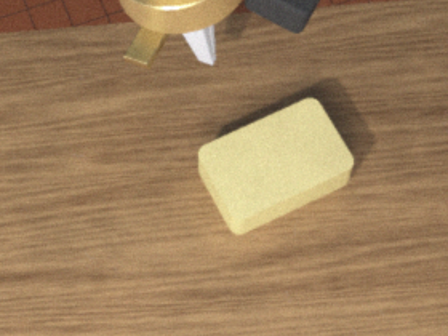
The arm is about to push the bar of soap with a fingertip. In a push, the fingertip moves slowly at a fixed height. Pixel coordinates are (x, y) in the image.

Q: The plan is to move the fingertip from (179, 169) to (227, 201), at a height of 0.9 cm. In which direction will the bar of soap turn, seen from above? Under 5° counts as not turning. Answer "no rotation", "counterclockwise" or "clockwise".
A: counterclockwise
